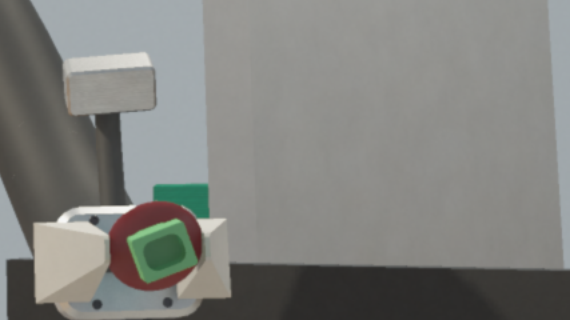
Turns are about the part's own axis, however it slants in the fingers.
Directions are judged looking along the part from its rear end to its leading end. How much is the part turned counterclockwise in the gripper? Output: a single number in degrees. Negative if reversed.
-19
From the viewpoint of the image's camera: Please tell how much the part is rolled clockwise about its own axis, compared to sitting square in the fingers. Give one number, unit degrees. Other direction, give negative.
-19
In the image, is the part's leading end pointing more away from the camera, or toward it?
toward
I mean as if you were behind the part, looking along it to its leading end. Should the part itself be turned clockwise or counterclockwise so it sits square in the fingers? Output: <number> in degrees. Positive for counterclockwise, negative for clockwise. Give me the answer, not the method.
+19
